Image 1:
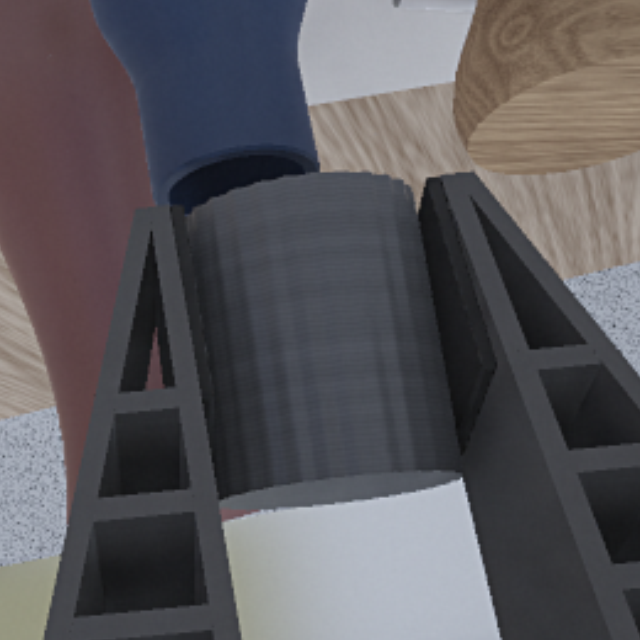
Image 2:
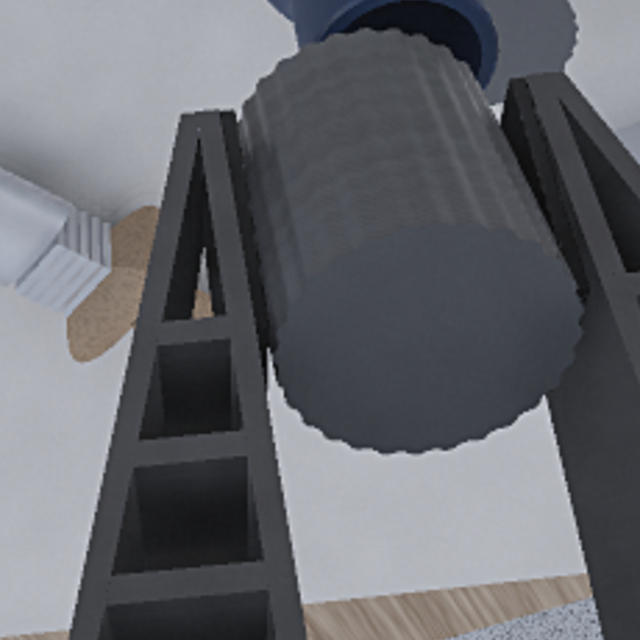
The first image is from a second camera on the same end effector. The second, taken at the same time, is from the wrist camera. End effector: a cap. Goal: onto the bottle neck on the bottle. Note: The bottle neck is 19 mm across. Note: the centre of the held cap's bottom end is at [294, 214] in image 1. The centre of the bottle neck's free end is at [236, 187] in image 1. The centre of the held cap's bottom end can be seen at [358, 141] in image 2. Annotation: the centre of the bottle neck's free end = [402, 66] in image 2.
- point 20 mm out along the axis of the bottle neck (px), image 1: [267, 354]
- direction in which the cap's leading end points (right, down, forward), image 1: [-0.09, -0.96, 0.26]
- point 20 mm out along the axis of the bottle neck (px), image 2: [442, 198]
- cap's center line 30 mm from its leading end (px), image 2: [427, 345]
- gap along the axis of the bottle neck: 6.0 mm
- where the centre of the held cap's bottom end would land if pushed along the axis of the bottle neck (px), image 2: [349, 104]
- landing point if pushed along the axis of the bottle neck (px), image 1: [285, 165]
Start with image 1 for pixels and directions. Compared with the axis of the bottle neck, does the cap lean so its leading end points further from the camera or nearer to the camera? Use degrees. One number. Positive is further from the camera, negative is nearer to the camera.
-4.5
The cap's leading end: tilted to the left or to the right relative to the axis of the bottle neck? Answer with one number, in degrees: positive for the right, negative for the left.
+2.3
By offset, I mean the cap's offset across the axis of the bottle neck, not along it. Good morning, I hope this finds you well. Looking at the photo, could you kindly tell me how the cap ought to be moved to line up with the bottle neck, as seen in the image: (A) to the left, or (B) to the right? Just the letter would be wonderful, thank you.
A
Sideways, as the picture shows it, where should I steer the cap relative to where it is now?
Further left
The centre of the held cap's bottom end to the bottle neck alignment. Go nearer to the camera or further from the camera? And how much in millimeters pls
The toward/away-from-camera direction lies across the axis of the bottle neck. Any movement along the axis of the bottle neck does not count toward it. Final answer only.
further, 3.2 mm
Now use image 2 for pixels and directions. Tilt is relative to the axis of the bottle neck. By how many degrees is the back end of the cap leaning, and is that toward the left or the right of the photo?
2.7°, toward the right.
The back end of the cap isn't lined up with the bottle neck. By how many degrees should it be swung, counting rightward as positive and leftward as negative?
-2.7°
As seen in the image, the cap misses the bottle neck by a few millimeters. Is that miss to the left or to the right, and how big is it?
To the left, 5.9 mm
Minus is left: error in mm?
-5.9 mm
